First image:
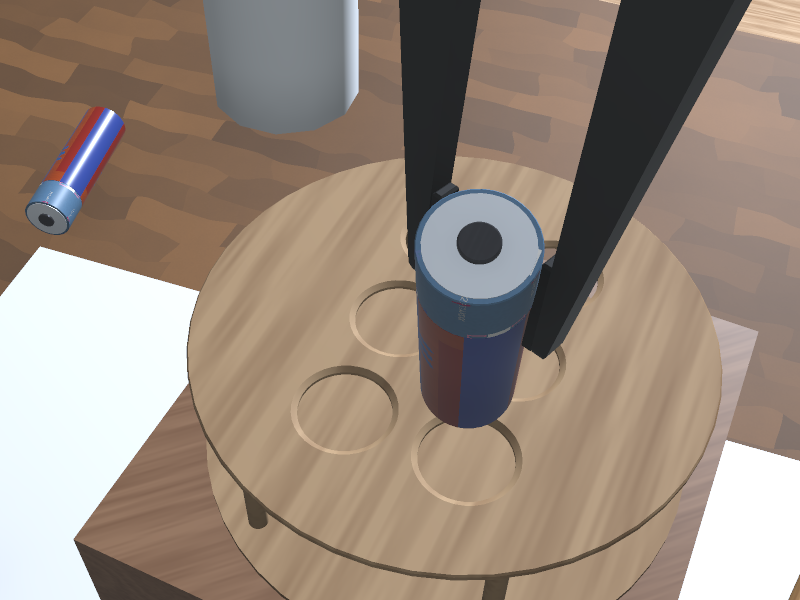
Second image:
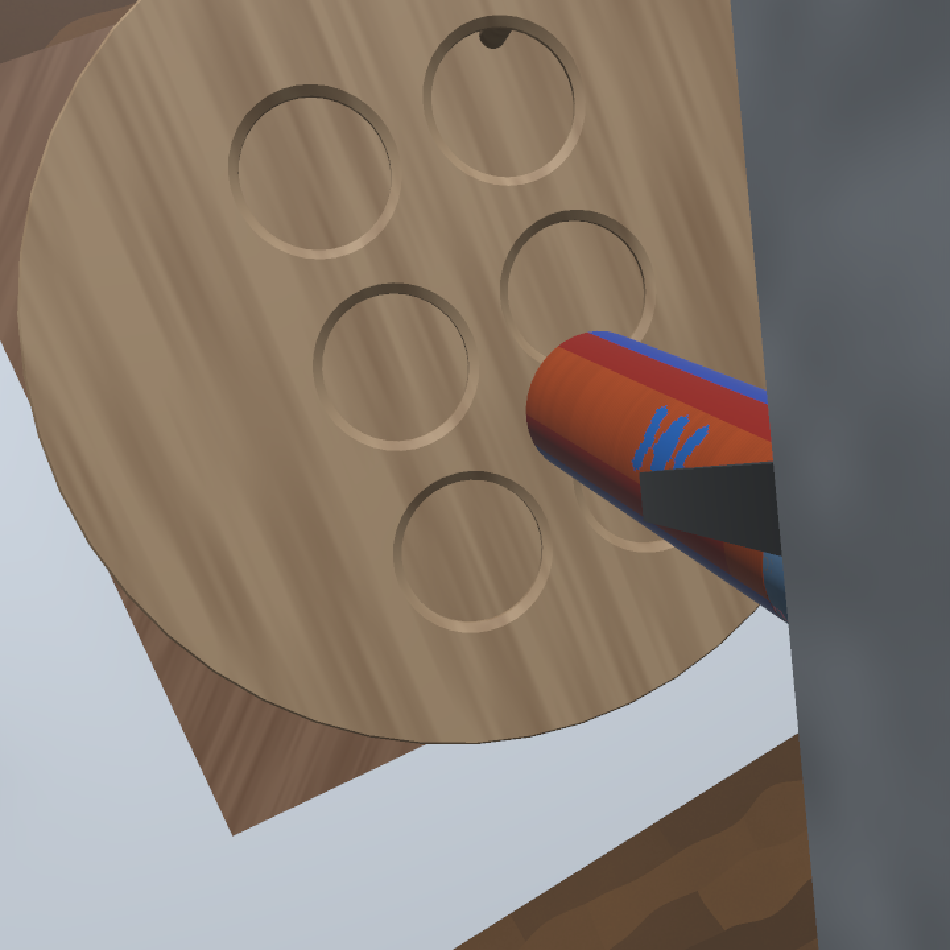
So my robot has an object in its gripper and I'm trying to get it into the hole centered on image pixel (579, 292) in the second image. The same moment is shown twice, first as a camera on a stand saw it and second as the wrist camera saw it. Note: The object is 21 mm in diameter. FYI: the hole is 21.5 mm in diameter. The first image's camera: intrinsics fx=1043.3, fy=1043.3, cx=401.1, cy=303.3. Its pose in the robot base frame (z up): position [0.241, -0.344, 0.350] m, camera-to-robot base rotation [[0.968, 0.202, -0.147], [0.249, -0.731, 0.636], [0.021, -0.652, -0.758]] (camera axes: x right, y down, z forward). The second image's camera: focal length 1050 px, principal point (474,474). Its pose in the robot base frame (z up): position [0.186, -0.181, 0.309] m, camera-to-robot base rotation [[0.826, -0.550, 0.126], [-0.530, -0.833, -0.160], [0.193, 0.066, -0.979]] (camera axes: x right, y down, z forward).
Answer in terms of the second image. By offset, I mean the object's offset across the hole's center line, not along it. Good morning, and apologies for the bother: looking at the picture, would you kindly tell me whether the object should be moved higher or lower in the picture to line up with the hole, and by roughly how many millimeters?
Higher, by 16.1 mm
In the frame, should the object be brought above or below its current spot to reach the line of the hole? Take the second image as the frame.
Above
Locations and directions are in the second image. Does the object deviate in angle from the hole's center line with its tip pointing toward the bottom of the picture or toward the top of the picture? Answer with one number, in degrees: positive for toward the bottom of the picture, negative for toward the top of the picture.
-16
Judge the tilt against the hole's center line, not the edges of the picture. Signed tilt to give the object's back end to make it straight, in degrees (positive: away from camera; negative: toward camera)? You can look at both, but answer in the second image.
-8°
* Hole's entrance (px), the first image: (514,359)
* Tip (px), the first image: (467,383)
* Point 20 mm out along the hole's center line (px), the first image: (523,303)
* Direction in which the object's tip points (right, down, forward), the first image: [0.03, 0.39, 0.92]
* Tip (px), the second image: (590,402)
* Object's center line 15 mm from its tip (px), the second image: (643,429)
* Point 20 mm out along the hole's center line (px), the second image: (623,276)
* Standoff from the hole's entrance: 5.5 mm
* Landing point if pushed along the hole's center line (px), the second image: (579,402)
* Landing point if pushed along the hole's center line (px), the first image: (465,397)
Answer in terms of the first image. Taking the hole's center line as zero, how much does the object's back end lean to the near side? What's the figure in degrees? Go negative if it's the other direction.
18
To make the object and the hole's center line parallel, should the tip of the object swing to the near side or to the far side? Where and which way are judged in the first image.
Near side
